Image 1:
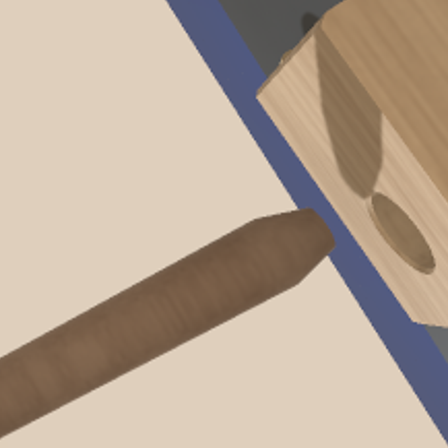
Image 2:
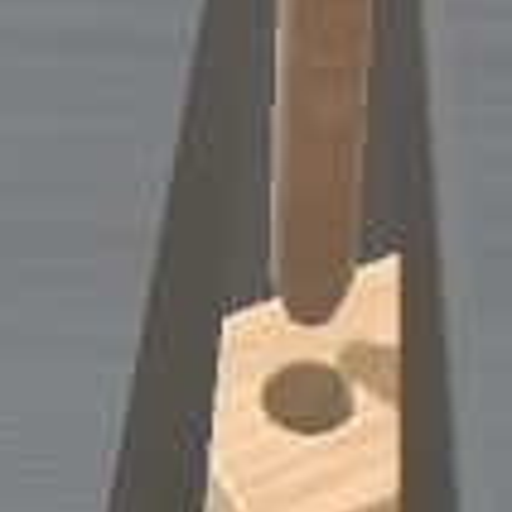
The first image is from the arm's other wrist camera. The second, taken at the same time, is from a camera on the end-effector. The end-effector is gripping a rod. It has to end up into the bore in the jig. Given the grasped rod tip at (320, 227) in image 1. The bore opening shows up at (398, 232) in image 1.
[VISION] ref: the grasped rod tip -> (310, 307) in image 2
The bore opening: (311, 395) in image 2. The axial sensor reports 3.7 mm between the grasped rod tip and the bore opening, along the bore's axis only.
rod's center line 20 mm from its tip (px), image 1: (144, 321)
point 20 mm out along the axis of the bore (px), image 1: (203, 340)
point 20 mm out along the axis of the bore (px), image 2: (310, 230)
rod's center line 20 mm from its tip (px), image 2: (318, 142)
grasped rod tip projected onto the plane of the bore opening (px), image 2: (310, 336)
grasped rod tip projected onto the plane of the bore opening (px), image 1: (354, 208)

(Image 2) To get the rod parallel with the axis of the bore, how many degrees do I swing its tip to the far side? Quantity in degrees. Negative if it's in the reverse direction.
0

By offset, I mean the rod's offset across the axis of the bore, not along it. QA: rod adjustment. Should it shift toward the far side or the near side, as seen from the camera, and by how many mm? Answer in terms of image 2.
Near side, 7.5 mm

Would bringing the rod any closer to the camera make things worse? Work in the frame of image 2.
No

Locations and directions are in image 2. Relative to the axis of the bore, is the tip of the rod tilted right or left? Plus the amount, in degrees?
2° left

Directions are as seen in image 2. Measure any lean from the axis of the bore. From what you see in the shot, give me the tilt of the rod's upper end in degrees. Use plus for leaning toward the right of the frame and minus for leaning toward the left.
2°

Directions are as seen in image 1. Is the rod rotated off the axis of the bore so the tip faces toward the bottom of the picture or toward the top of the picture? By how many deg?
2° down

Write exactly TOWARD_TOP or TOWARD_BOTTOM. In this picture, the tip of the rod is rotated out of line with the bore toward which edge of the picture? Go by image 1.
TOWARD_BOTTOM
